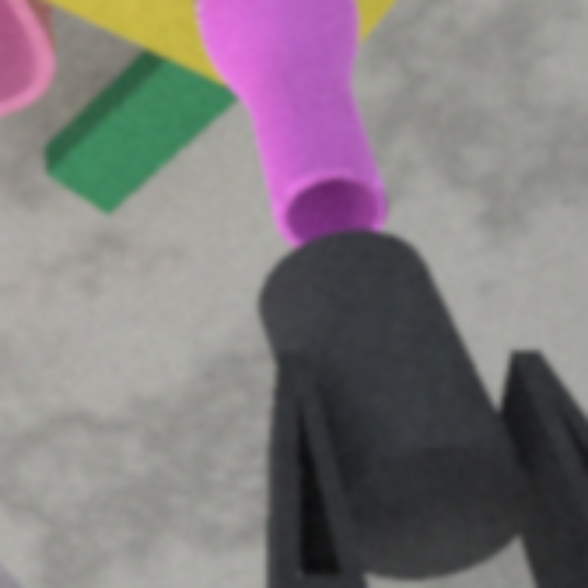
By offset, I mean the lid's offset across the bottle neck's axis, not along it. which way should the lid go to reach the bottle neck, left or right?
right
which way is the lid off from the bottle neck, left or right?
left
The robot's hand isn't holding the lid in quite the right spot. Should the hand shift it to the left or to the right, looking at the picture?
It should shift it to the right.
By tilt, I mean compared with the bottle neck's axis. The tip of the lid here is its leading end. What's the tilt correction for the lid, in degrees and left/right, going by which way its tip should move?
5° right
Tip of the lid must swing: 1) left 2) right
2
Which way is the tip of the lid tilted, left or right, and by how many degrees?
Left, 5 degrees
